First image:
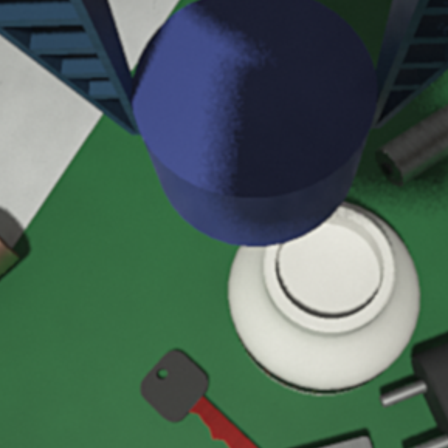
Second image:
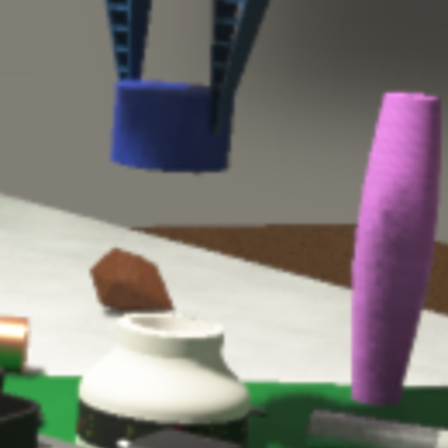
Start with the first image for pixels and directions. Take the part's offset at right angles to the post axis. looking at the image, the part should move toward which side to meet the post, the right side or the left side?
the right side
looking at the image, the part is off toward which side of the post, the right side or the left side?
the left side
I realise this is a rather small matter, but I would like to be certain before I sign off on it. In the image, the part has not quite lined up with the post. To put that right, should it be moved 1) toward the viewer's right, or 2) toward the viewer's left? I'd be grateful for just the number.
1
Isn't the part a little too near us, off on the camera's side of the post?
No
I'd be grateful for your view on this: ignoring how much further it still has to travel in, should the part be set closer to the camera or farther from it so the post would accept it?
closer
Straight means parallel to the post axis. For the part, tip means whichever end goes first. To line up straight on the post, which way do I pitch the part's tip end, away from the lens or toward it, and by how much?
Toward the lens, 2°
